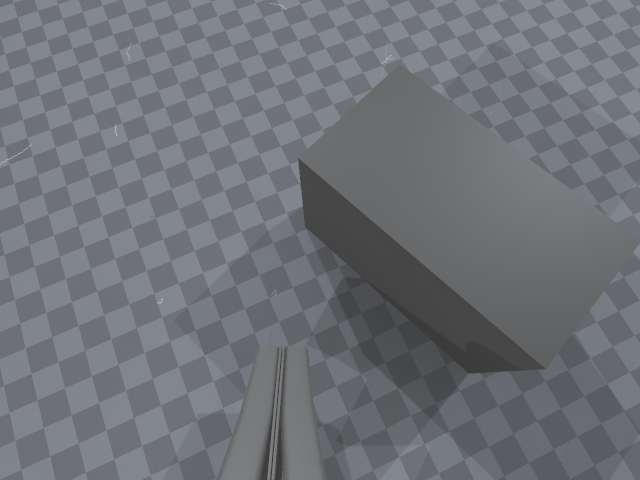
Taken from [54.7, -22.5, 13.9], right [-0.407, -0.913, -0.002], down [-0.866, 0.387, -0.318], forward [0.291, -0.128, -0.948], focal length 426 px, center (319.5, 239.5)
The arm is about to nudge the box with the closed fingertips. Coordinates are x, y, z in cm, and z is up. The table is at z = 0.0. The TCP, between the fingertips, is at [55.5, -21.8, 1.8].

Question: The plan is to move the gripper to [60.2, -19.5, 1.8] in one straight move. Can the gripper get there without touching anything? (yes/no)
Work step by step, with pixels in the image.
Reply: Path of the gripper's tip: [283, 365] to [153, 248]
Height above the table: 1.8 cm to 1.8 cm
Nothing is in the way.
Answer: yes
